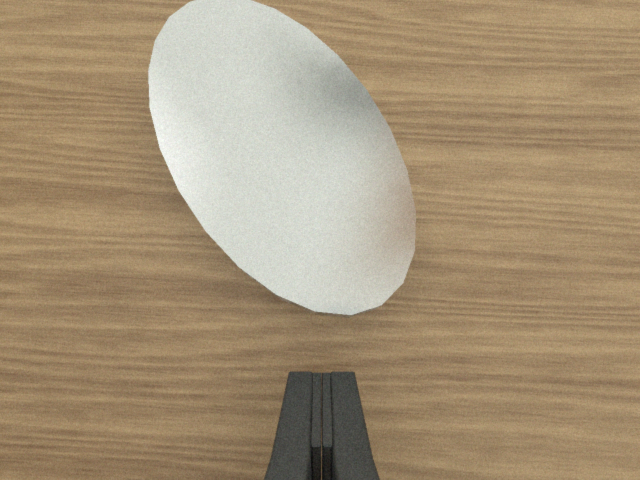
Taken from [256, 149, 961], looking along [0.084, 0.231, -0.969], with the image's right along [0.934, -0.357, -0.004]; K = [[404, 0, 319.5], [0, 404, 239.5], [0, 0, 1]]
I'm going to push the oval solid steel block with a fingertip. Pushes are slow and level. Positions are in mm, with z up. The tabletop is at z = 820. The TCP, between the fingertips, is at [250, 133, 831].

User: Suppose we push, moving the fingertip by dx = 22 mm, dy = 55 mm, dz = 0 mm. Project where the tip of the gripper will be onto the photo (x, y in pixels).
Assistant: [323, 212]

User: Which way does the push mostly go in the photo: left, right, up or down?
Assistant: up

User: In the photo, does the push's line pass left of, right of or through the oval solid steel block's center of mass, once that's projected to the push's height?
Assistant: Right of it

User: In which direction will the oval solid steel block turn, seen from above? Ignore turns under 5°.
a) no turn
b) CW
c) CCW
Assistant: c

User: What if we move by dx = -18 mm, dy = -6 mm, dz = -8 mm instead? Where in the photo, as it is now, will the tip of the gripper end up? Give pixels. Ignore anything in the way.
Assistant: [274, 437]

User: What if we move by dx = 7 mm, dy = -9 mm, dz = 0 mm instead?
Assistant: [354, 424]
